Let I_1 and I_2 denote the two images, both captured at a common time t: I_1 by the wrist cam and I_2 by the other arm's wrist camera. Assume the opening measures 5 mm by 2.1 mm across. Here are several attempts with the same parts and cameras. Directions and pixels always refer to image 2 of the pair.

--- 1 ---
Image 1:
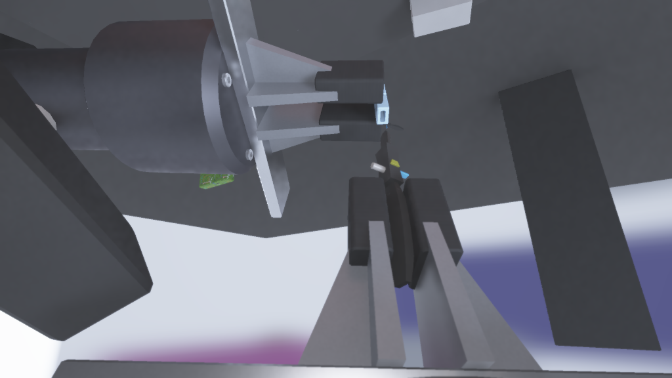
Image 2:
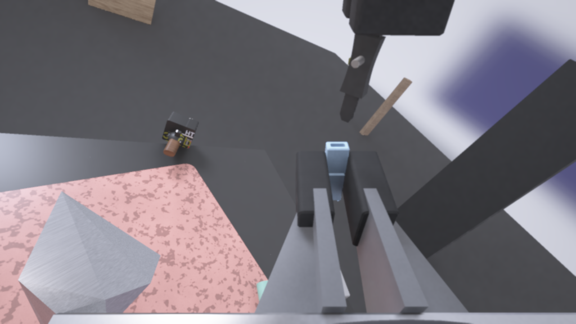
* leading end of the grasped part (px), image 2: [344, 120]
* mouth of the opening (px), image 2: [337, 145]
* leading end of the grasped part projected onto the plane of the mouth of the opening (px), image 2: [341, 145]

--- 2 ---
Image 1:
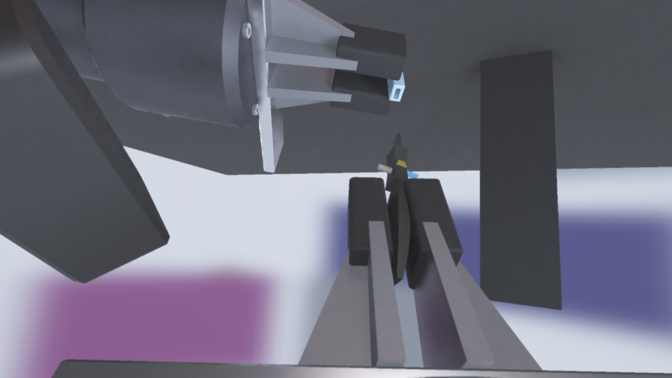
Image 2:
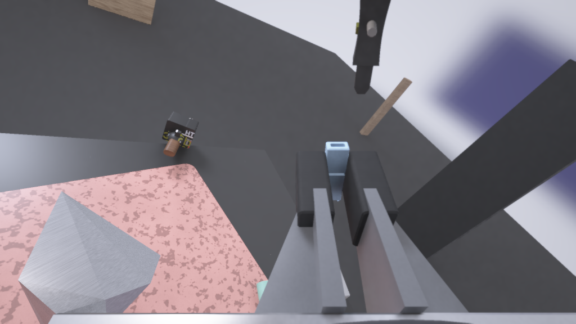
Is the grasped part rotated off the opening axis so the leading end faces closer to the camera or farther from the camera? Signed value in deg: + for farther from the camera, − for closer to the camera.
7
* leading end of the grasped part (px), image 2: [360, 93]
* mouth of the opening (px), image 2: [337, 145]
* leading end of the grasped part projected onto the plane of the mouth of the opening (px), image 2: [351, 145]
